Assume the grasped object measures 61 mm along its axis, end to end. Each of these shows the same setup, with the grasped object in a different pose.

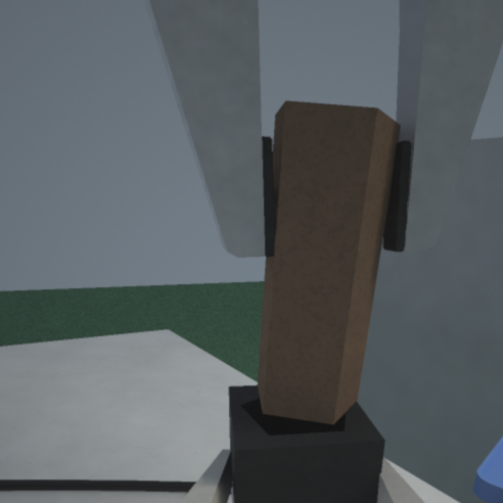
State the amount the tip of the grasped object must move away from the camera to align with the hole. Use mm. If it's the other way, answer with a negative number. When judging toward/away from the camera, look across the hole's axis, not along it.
-1
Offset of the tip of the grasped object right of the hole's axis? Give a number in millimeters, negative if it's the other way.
+2
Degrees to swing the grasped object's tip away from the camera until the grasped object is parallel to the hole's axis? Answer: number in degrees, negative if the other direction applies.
-1
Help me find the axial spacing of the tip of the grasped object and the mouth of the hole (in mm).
2

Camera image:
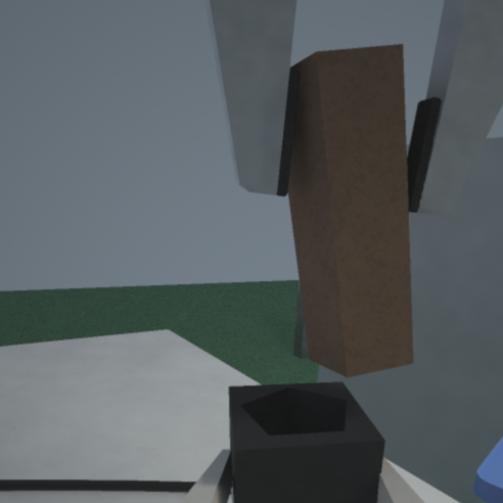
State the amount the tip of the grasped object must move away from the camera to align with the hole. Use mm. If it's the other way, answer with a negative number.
-8
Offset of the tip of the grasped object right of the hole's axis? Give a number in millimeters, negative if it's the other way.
+15
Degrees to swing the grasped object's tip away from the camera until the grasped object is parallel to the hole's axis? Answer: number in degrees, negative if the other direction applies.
-3
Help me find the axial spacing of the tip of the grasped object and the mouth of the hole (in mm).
12

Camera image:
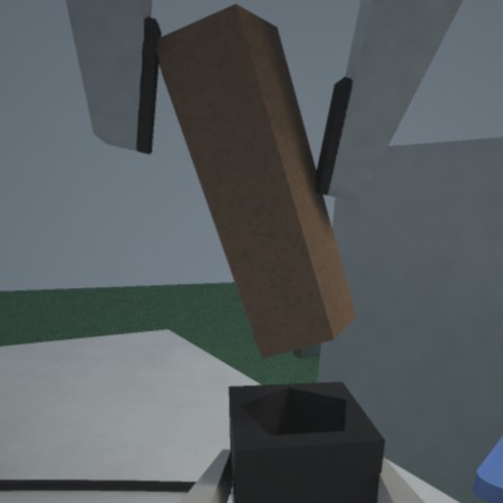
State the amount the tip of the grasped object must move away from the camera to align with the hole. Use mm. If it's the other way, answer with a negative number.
-3
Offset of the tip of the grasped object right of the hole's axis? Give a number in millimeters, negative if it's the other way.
+1
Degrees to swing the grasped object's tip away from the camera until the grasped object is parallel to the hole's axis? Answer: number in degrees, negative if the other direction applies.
+2
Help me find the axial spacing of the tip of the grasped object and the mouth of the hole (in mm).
18

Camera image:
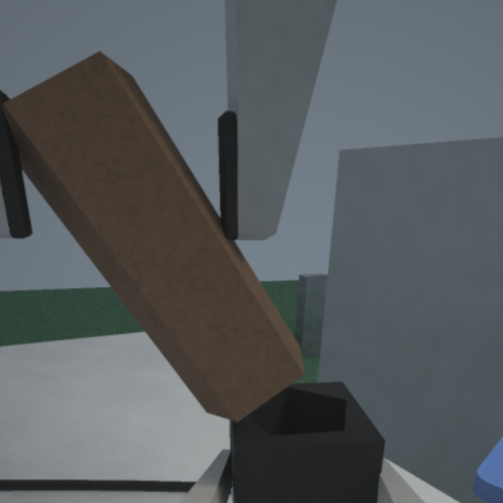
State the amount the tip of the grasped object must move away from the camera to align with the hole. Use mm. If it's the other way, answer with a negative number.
+8
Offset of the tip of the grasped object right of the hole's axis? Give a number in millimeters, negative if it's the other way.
-9
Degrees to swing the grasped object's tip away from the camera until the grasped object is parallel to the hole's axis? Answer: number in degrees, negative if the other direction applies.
-2
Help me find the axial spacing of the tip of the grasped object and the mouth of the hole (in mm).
10

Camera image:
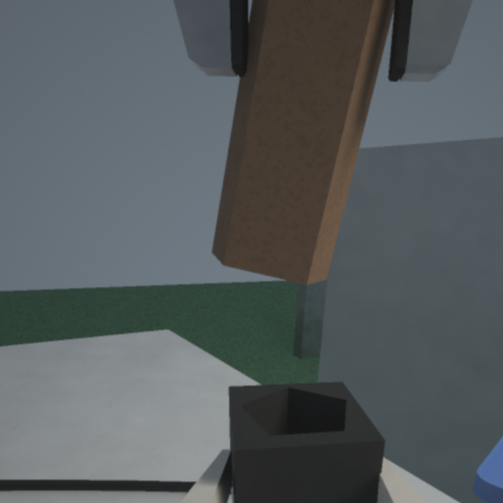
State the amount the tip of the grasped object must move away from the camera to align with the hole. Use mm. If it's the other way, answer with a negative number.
+2
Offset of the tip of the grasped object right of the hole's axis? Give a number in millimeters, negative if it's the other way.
-7
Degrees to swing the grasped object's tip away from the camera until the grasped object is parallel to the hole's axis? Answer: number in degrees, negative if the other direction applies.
+1
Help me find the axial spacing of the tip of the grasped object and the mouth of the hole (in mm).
34

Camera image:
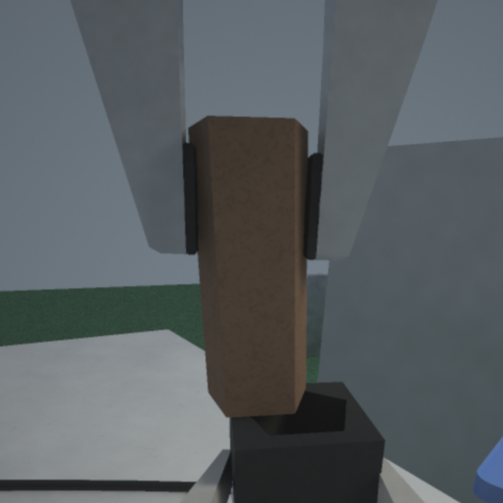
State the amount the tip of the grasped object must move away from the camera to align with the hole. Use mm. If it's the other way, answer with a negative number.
-6
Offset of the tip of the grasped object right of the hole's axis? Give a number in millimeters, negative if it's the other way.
-10
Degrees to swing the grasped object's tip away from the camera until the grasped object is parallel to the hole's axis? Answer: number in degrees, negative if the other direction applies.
0
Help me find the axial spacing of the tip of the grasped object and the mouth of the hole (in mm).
1

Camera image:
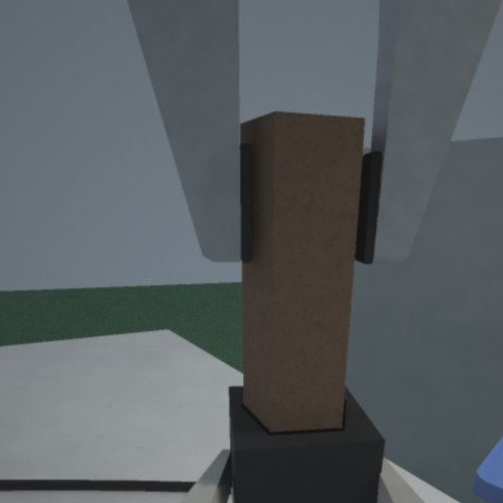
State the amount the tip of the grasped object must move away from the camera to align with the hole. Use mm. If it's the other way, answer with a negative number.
0
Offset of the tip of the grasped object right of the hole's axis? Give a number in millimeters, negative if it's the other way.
0
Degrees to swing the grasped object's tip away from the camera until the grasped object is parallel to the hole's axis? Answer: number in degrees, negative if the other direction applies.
0
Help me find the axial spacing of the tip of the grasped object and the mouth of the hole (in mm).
1

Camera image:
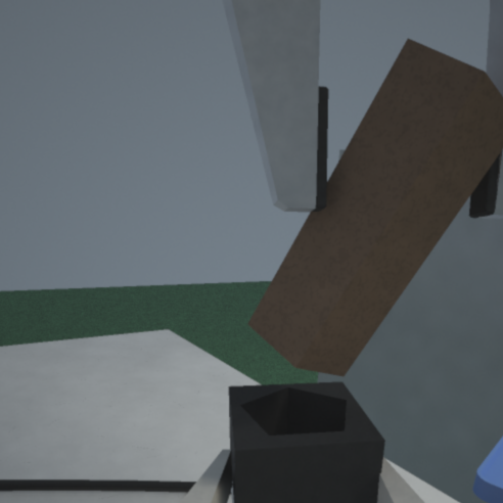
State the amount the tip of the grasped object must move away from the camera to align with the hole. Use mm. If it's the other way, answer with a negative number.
-4
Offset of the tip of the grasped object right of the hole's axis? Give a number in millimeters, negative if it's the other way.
-1
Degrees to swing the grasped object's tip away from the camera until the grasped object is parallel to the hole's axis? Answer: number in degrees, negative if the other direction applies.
-5
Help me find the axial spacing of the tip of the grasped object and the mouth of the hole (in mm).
15
